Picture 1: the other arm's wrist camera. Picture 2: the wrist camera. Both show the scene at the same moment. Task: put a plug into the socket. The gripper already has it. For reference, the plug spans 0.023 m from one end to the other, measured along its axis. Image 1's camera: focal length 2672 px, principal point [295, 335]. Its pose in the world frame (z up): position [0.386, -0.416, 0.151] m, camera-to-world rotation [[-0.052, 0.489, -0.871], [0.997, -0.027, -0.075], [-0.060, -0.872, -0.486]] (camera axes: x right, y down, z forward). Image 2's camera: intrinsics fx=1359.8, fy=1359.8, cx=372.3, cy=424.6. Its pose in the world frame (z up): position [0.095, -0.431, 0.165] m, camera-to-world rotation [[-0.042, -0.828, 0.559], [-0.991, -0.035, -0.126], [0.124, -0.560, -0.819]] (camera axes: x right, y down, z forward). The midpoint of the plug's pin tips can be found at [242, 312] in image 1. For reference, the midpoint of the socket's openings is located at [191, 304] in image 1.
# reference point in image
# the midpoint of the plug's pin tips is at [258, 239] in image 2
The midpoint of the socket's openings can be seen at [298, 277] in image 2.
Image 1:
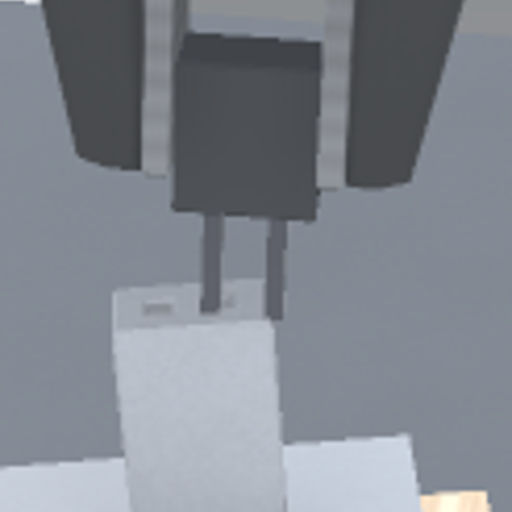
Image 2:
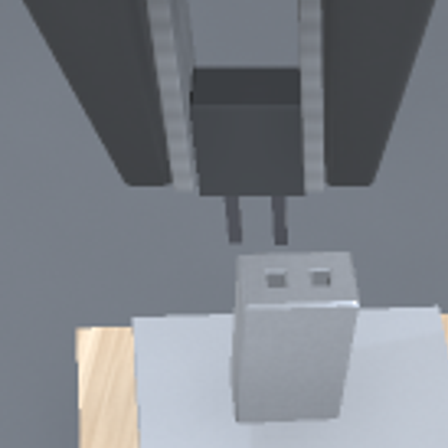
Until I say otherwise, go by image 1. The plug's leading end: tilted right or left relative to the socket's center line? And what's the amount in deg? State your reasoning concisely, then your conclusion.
Leading end at [242, 312]
20 mm back along its center line: [251, 83]
If it were straight, that would be at [224, 83]
The difference has a component of 27.8 px right
At about 13.09 px/mm, that's 27.8 / 13.09 = 2.1 mm
Its back end leans asin(2.1 / 20) = 6° that way, so its leading end points left
Final answer: Left, 6 degrees
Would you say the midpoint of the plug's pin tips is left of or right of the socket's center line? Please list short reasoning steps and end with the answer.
Leading end at [242, 312], socket at [191, 304]
Gap along the axis ≈ 1.4 mm
Pushed straight in, it lands at [243, 327]
Its miss has a component of 50.2 px right
Scale that way ≈ 12.34 px/mm
Offset = 50.2 / 12.34 = 4.1 mm
Final answer: Right
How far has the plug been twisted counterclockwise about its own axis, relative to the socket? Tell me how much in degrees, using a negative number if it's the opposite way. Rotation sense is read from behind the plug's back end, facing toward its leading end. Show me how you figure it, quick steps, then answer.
Across its leading end, its midline runs from [201, 309] to [283, 315]
Matched to the socket, that would run from [201, 312] to [283, 313]
So it's rolled about 8° clockwise
Final answer: -8
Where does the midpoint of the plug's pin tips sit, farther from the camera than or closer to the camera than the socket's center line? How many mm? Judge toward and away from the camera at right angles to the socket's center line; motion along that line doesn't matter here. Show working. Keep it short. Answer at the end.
Image 1: leading end at [242, 312], socket at [191, 304]
Image 2: leading end at [258, 239], socket at [298, 277]
Let g be the gap along the axis, d the offset away from image 1's camera, and s the offset to the right in image 1
s ≈ 4.1 mm
In image 1 it looks -1.0 mm out along the axis: 0.88 g + 0.47 d = -1.0
In image 2 it looks 3.7 mm out along the axis: 0.65 g - 0.74 d - 0.17 s = 3.7
Solving: g = 1.4 mm, d = -4.7 mm
Final answer: Closer, 4.7 mm
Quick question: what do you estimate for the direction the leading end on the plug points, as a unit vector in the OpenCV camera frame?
[-0.05, 0.87, 0.49]
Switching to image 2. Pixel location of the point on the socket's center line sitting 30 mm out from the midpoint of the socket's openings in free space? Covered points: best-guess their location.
[324, 71]
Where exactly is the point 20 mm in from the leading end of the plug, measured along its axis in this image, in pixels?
[248, 106]
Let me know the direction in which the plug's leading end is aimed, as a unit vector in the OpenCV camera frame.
[-0.02, 0.56, 0.83]
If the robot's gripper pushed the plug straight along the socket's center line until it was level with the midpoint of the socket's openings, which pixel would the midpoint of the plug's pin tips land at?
[258, 247]
